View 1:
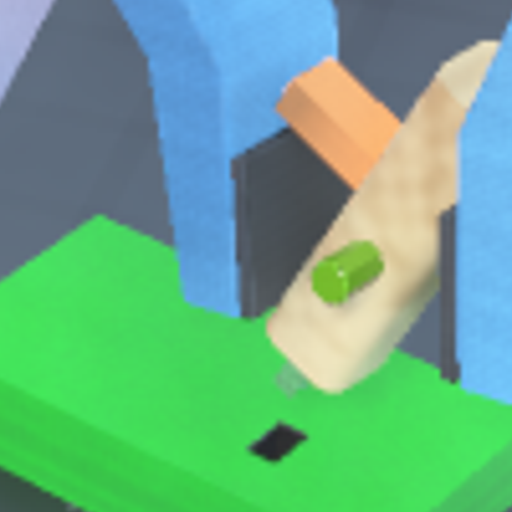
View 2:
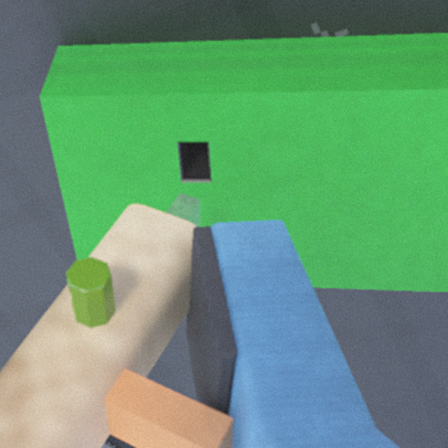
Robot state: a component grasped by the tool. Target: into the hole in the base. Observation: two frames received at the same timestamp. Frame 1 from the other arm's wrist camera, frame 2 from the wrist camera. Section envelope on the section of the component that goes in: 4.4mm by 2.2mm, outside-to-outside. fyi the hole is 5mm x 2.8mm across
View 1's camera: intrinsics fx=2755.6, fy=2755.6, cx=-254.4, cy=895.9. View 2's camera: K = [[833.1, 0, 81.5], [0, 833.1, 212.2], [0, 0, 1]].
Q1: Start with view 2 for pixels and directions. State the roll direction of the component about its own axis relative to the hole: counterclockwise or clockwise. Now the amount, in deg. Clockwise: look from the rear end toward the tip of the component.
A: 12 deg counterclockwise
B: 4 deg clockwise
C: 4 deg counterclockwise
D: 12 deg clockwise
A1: B

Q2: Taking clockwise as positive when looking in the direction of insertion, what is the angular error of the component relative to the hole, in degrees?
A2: 4°

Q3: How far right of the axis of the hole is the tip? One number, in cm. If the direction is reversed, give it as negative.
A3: 0.03

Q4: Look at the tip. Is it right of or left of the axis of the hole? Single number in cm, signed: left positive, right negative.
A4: -0.03

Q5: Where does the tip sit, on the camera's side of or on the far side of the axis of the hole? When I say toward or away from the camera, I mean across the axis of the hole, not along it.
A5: Far side

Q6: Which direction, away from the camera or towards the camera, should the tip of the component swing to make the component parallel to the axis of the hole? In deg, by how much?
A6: 4 deg away

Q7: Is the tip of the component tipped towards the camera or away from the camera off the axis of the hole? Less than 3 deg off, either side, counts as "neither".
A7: Towards

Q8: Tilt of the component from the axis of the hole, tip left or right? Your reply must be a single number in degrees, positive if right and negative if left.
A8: 21

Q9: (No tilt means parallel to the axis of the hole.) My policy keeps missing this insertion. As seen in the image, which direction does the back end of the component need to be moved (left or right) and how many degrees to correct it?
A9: Right, 21 degrees

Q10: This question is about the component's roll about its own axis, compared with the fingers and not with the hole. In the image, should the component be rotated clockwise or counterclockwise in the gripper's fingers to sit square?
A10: clockwise

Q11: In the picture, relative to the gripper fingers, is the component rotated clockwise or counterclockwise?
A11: It's rotated counterclockwise.
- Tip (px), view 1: [297, 380]
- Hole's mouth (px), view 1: [277, 442]
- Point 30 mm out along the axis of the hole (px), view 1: [332, 128]
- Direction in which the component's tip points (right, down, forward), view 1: [-0.29, 0.47, 0.83]
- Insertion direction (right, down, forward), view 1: [0.00, 0.69, 0.72]
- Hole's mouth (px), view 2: [194, 162]
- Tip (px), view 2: [191, 211]
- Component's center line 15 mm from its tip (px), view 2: [113, 321]
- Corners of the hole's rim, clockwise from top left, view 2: [179, 143], [207, 143], [209, 181], [182, 181]
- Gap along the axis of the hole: 0.56 cm
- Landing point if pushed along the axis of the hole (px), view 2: [195, 174]
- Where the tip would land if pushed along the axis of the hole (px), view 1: [287, 434]

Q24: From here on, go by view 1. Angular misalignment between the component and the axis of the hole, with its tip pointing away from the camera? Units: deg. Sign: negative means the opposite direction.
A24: 10

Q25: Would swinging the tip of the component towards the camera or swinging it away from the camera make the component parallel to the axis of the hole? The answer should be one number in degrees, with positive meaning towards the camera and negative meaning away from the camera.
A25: 10

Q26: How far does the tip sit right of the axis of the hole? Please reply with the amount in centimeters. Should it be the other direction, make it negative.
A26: 0.07
